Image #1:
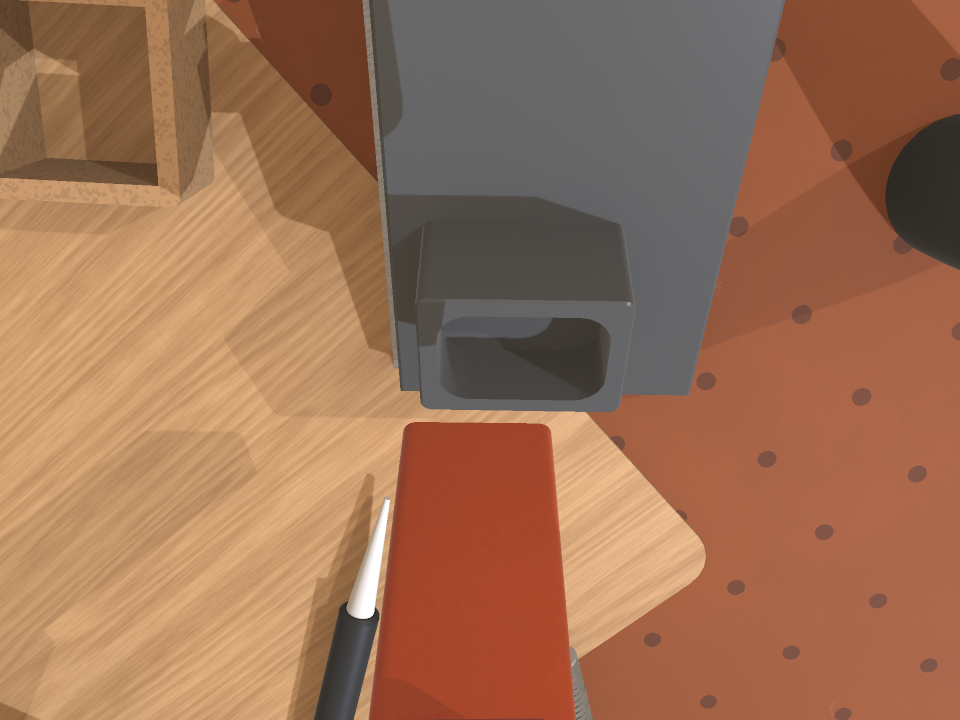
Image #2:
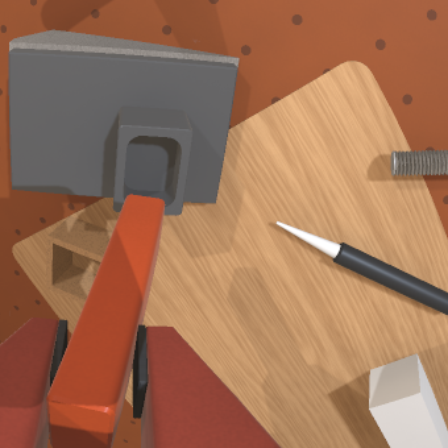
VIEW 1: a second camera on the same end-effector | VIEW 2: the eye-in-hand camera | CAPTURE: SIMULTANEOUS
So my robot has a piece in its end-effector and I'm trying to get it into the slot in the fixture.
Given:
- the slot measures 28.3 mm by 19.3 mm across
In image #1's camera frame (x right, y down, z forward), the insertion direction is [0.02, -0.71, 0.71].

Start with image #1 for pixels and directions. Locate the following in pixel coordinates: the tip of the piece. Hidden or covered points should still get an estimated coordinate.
x=477, y=452
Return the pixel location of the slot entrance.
x=522, y=360
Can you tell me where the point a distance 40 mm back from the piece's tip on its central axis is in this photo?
x=473, y=688
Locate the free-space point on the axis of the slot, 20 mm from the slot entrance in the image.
x=524, y=454
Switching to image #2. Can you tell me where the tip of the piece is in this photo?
x=143, y=224
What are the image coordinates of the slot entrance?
x=151, y=173
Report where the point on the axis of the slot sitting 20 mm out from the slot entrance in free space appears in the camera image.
x=154, y=202
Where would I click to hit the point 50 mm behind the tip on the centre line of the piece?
x=109, y=338
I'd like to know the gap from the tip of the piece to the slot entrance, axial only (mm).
22 mm
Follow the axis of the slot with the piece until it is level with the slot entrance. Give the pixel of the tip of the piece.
x=141, y=190
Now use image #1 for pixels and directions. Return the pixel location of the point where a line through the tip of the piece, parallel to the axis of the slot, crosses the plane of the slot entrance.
x=479, y=346
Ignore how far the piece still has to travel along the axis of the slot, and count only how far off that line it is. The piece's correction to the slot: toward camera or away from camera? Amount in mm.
Away from camera, 3 mm.
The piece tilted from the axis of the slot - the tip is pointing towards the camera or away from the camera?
away
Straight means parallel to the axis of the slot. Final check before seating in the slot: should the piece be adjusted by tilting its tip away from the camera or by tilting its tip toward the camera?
It should be adjusted by tilting its tip 10.0° toward the camera.
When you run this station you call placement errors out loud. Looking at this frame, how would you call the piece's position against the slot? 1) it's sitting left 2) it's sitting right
1
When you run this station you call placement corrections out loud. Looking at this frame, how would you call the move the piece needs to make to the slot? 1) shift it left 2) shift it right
2
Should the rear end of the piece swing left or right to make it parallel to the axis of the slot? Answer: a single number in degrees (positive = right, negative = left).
-0.6
